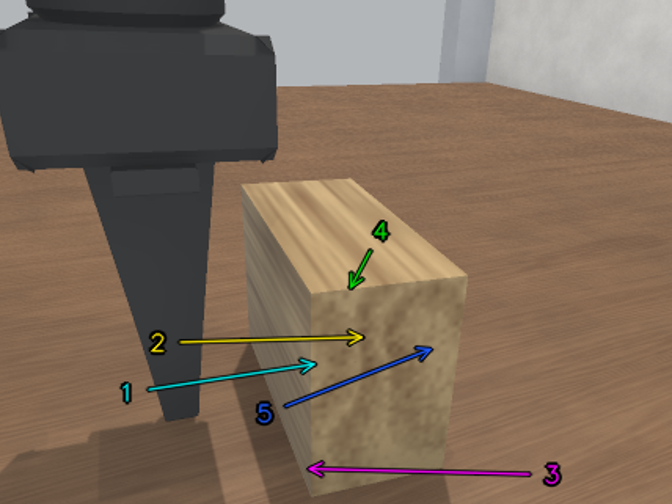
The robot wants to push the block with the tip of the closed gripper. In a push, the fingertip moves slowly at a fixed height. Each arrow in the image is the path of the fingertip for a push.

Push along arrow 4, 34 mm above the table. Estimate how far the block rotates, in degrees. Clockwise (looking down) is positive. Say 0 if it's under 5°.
-17
